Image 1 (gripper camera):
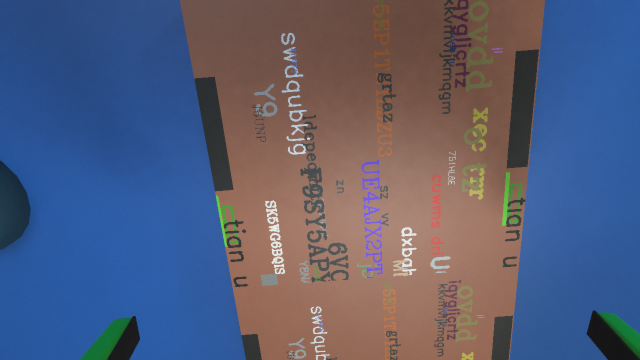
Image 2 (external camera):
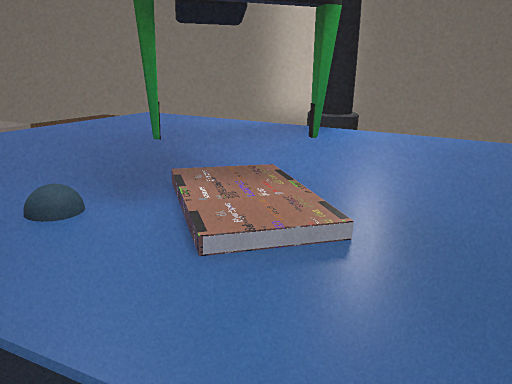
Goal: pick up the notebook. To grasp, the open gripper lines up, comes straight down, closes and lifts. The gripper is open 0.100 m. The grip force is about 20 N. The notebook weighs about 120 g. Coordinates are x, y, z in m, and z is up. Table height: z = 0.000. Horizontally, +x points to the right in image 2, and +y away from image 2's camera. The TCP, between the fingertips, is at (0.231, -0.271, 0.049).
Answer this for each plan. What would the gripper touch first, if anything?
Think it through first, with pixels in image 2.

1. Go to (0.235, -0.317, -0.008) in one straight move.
Path of the gripper's tip: (238, 138) to (240, 247)
Height above the table: 0.049 m to -0.008 m
After 0.048 m, a finger hits the notebook at (314, 201).
Answer: The notebook
